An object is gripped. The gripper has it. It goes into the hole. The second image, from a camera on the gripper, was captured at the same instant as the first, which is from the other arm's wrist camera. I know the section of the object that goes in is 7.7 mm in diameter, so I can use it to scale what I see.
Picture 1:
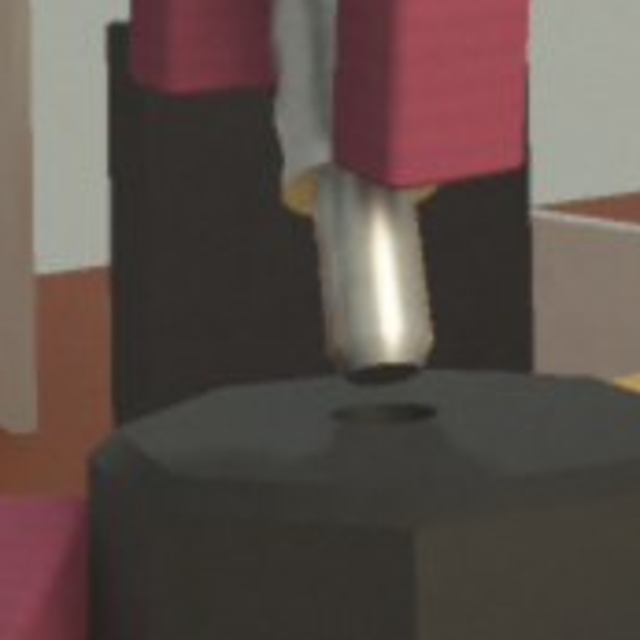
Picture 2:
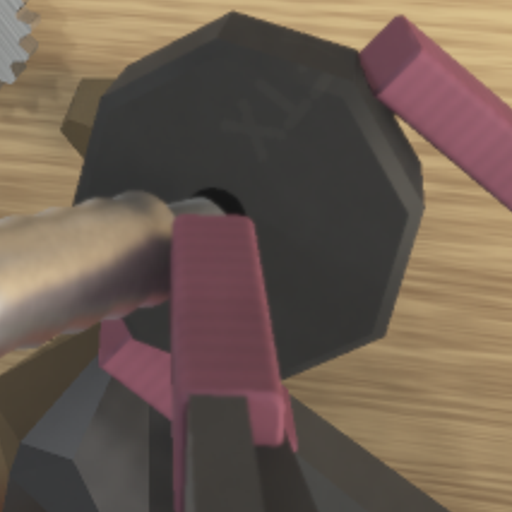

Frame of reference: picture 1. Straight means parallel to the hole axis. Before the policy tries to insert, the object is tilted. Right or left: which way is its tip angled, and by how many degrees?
Right, 6 degrees
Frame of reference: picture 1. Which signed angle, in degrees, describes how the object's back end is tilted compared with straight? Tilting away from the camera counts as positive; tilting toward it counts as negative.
+26°
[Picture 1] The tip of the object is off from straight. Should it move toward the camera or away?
away
